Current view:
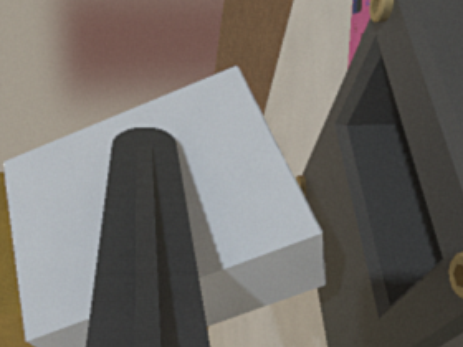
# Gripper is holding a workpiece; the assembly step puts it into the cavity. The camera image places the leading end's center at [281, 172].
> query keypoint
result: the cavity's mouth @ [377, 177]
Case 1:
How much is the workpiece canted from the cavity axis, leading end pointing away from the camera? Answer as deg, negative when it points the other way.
-6
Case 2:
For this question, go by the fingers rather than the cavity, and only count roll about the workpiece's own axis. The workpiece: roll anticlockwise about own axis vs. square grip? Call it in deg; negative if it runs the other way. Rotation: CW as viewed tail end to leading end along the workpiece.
-16
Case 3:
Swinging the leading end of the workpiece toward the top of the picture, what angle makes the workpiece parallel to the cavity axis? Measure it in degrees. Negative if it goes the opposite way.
-20
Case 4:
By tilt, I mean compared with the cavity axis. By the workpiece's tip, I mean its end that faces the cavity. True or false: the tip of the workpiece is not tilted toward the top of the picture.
False
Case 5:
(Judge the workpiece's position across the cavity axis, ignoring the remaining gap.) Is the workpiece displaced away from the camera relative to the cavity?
Yes
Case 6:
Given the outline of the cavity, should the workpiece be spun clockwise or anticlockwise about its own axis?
Clockwise
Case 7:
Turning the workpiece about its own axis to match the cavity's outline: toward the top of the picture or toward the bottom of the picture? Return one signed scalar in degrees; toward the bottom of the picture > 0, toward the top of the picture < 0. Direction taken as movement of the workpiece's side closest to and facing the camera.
+4
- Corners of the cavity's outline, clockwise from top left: [374, 49], [435, 254], [380, 306], [338, 125]
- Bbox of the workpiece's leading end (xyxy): [237, 65, 326, 284]
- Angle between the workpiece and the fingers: 83°
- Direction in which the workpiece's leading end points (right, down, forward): [0.93, -0.36, -0.12]
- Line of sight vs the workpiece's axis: 83°
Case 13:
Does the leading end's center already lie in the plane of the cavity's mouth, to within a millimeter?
No
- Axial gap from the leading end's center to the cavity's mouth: 19.0 mm
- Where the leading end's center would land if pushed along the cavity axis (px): [371, 170]
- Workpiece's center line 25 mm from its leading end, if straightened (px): [162, 174]
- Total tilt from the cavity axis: 21°
